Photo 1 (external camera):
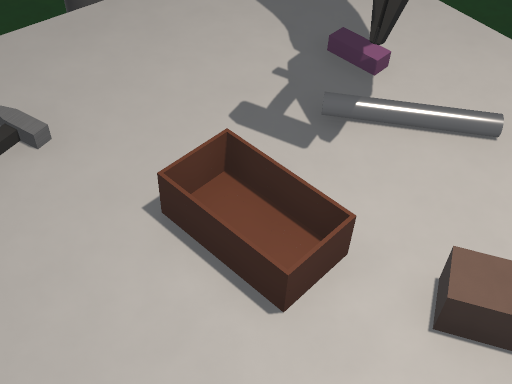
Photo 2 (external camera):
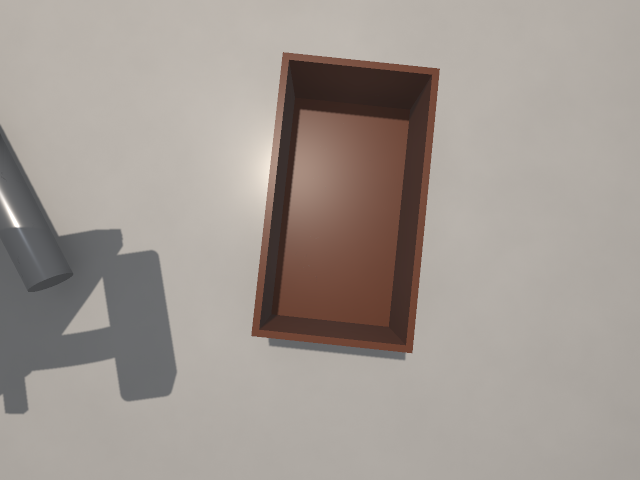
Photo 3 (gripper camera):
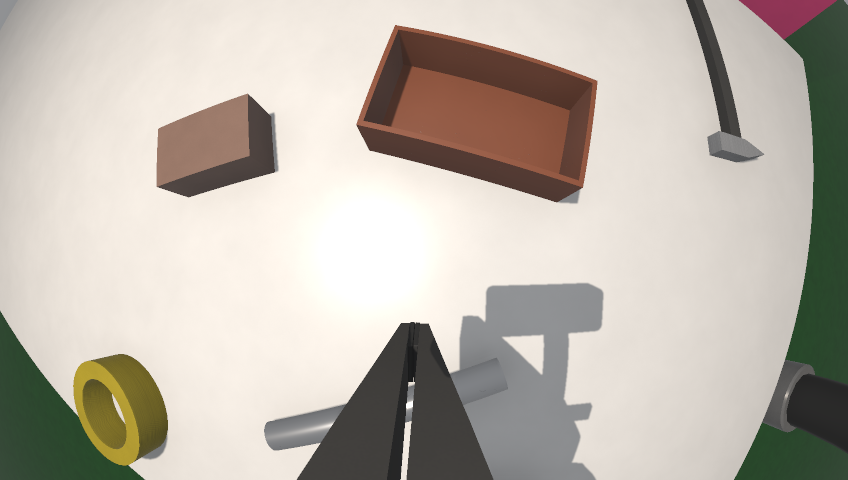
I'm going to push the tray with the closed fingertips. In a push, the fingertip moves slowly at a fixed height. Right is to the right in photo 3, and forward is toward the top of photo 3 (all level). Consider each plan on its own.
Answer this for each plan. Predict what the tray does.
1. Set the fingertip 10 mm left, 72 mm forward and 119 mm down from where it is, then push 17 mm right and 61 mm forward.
It slides, and turns clockwise by about 15° (seen from above).
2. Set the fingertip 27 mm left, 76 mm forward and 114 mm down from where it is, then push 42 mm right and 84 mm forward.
It slides, and turns clockwise by about 25° (seen from above).
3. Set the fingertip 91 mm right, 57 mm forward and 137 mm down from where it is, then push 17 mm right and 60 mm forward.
It slides, and turns counterclockwise by about 20° (seen from above).
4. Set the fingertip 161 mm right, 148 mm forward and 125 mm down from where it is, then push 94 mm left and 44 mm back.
It slides, and turns clockwise by about 30° (seen from above).
